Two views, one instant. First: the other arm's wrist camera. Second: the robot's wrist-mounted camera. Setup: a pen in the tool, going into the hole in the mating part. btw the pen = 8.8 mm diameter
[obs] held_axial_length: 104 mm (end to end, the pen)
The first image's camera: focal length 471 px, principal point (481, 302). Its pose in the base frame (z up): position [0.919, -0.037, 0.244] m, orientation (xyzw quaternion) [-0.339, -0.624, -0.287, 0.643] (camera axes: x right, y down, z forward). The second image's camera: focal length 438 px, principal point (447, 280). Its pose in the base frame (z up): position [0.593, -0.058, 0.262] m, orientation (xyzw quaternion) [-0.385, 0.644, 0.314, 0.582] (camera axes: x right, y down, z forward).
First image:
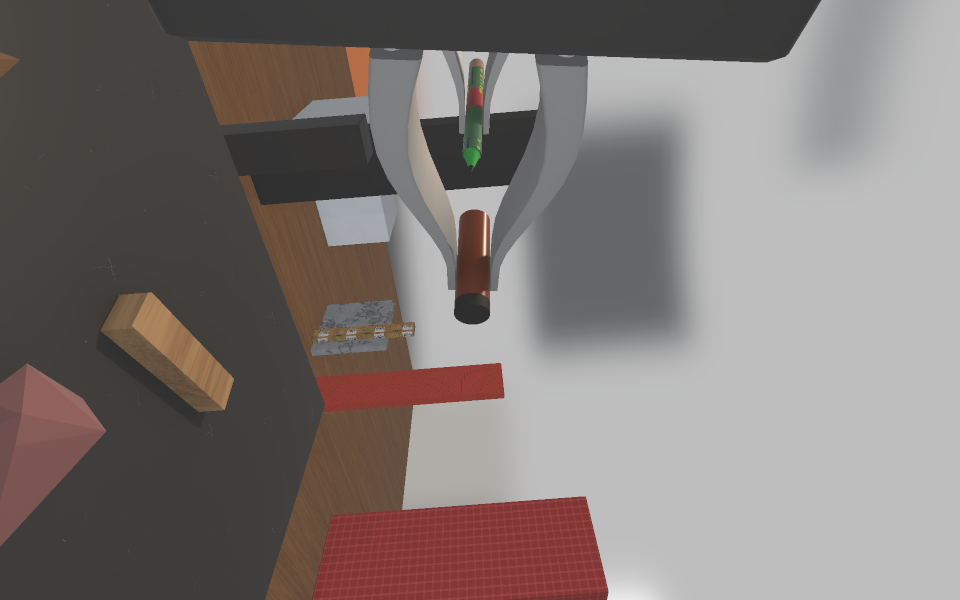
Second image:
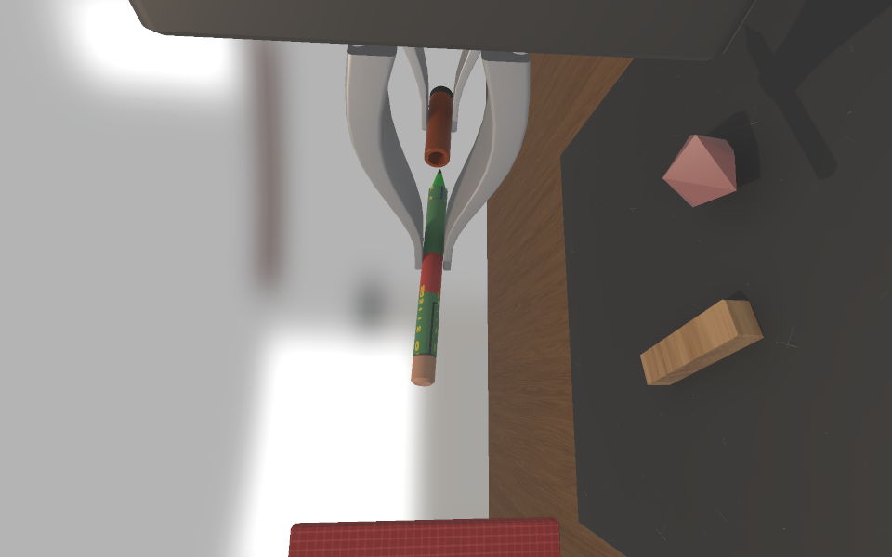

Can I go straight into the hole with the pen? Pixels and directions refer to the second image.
Not yet. Shift the pen 2 mm left and 11 mm farther from the camera. Then slide it straight in.
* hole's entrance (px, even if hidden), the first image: (474, 220)
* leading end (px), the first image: (470, 171)
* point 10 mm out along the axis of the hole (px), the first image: (475, 205)
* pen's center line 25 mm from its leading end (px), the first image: (472, 140)
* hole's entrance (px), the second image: (436, 158)
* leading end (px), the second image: (439, 169)
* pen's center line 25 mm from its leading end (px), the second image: (436, 211)
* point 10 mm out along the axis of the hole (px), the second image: (435, 172)
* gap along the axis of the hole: 19 mm
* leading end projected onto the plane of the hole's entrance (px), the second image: (441, 141)
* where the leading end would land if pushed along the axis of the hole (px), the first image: (469, 200)
